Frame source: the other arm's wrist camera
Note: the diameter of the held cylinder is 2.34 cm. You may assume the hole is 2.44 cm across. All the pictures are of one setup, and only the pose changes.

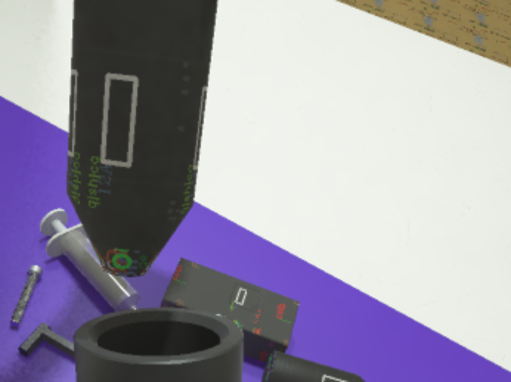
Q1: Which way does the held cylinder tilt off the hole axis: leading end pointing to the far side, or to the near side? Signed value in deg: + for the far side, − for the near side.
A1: 2

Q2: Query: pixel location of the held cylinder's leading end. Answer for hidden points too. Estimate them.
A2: (124,270)

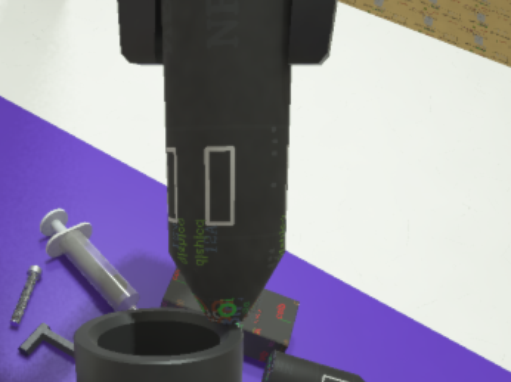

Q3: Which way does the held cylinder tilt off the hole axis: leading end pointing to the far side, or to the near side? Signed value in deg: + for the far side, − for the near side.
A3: -2

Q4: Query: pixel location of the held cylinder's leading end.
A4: (226,318)

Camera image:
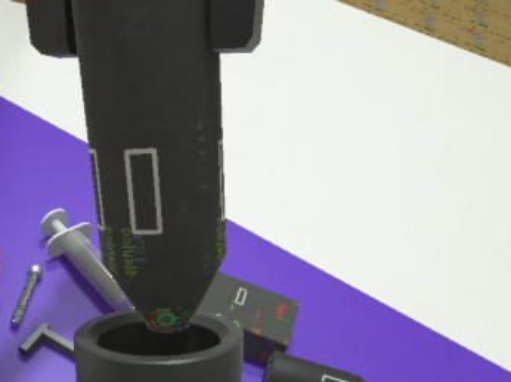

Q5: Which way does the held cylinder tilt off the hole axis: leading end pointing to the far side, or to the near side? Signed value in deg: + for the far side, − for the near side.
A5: 2

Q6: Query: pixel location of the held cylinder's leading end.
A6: (169,325)

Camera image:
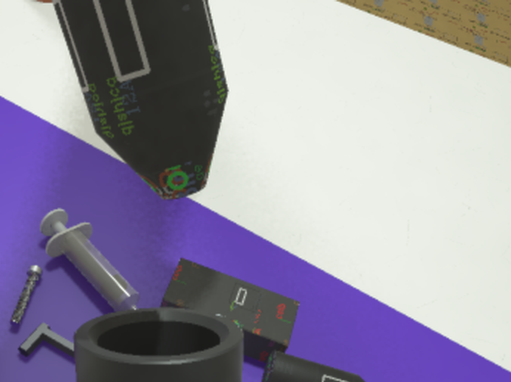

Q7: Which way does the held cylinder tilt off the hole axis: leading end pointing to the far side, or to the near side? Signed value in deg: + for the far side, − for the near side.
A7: 6

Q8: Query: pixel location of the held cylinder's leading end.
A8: (183,191)
